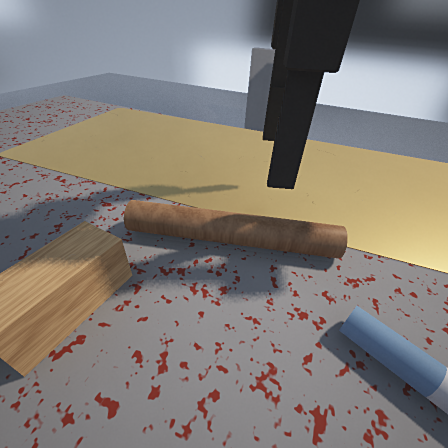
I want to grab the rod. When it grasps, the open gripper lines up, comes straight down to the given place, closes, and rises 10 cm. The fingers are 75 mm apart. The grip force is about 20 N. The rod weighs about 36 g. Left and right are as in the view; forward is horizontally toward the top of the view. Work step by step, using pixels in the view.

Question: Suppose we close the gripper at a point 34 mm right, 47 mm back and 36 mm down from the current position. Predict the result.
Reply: Open fingertips: (337, 277) and (313, 206)
Their height above the table: 7 mm
Way in: clear.
The fingers overlap it by 15 mm from their tips.
Width at the pads: 22 mm
Once gripped, the pads press on it head-on.
Weight: about 36 g
Center of mass: (232, 228), 69 mm horizontally from the middle of where it's gripped
The pads can hold that.
Answer: It's held firmly, and lifts cleanly.
